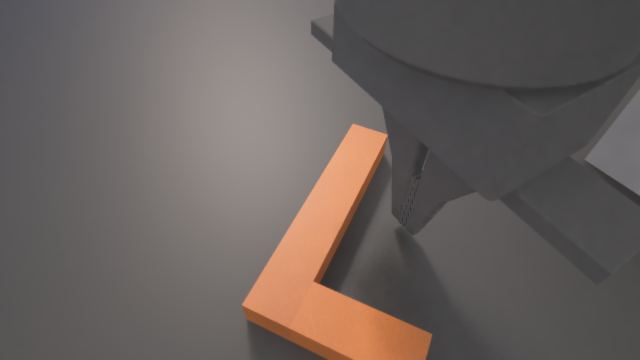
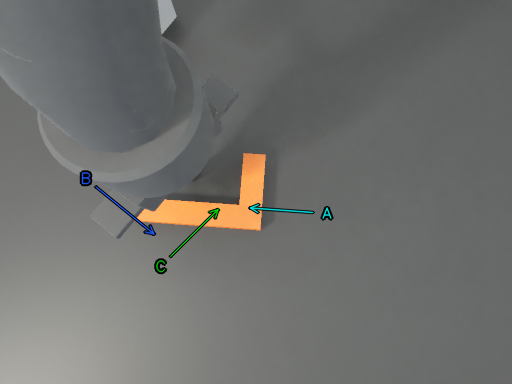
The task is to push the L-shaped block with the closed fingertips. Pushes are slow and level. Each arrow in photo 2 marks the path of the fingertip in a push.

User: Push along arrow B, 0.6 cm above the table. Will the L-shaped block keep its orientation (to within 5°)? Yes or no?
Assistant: No

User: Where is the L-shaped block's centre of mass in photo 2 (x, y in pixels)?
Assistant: (214, 204)
